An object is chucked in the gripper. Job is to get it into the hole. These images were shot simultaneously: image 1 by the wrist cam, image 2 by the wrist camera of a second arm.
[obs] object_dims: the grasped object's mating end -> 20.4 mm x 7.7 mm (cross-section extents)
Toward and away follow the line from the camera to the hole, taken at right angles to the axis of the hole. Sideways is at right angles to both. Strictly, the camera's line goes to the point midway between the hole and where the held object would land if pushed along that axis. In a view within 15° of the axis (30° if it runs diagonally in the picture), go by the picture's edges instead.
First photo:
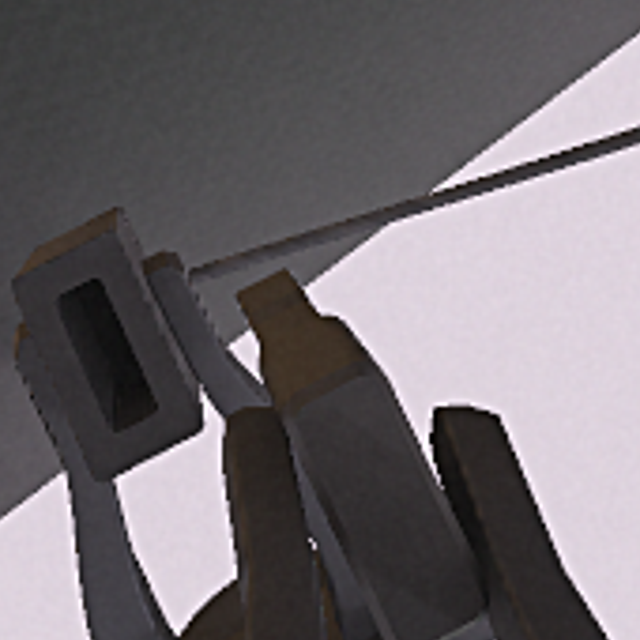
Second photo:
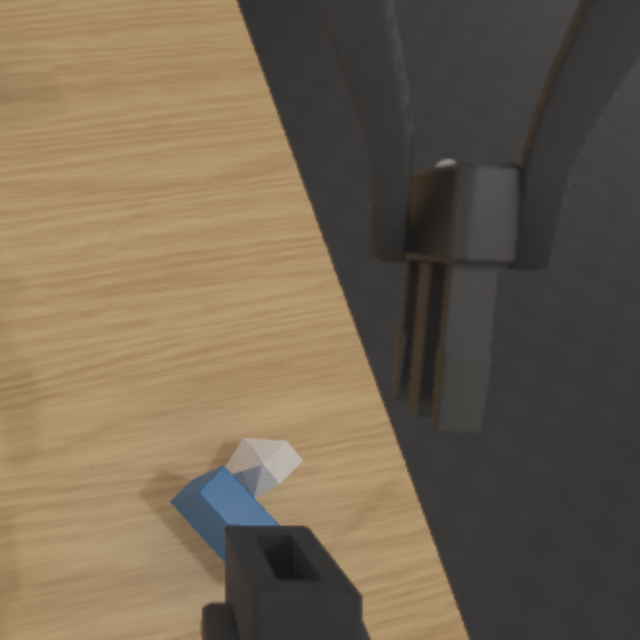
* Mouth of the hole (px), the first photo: (105, 354)
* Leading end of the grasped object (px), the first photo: (292, 348)
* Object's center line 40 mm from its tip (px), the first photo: (375, 488)
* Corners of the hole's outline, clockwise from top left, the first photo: (52, 299), (99, 274), (160, 411), (112, 436)
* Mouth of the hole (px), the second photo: (284, 555)
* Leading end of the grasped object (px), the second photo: (432, 414)
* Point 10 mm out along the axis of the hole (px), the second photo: (285, 503)
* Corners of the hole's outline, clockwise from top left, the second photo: (252, 533), (291, 534), (323, 581), (277, 580)
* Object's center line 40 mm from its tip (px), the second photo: (453, 195)
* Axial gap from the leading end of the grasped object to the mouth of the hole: 28 mm
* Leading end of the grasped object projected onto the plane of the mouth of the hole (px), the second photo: (433, 568)
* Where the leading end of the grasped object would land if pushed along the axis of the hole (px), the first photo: (272, 306)

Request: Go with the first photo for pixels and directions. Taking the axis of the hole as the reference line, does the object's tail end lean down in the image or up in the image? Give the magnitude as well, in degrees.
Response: Down, 5°

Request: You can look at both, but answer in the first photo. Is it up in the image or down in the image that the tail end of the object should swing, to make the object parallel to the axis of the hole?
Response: Up

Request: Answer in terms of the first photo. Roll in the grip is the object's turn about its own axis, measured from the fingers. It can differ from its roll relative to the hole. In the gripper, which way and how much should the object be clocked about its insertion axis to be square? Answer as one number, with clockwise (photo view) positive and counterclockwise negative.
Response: 25°

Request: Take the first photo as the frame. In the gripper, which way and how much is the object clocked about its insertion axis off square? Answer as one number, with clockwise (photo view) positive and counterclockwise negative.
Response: -25°

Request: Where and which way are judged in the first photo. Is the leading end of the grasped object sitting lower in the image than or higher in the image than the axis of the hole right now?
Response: Higher

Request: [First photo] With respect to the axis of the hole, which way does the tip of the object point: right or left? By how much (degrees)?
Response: Left, 5°

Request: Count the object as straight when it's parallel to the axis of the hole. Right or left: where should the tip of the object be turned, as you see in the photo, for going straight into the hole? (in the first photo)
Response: right

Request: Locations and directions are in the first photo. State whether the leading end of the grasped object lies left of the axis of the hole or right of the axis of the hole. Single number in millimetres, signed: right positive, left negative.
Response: 25

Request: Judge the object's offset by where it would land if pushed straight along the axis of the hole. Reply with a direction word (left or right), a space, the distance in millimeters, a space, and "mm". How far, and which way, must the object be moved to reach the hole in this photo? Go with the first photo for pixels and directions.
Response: left 25 mm
